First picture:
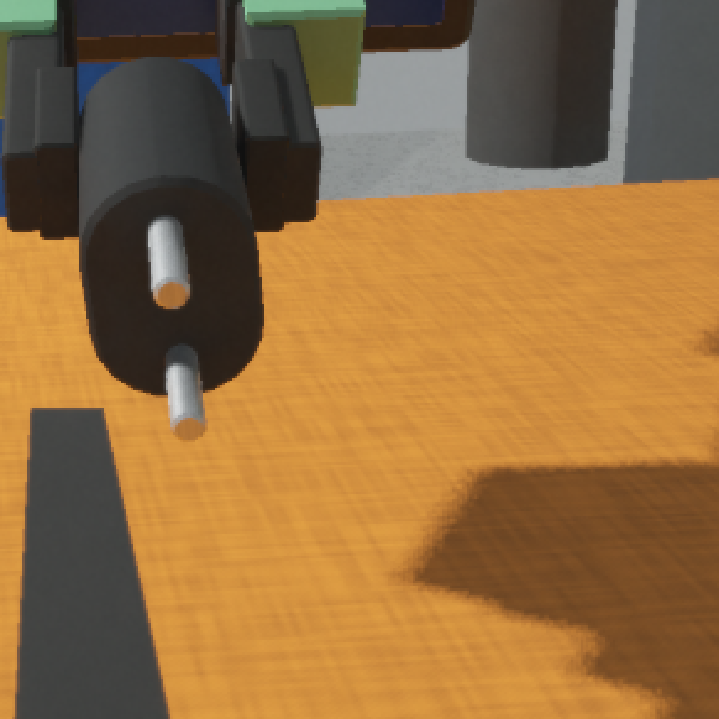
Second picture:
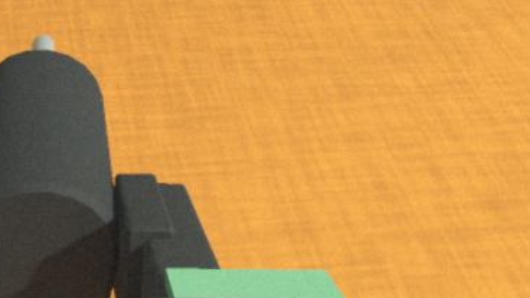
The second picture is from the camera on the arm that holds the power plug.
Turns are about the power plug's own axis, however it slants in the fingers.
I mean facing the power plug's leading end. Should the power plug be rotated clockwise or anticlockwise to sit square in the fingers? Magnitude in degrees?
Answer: clockwise, 6 degrees
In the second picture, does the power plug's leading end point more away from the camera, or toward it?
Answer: away
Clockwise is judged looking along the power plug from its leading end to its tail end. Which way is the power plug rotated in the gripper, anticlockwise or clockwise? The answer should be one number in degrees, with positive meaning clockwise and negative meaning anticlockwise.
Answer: -6
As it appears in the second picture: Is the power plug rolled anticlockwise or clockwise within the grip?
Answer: clockwise
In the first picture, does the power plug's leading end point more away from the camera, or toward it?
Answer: toward
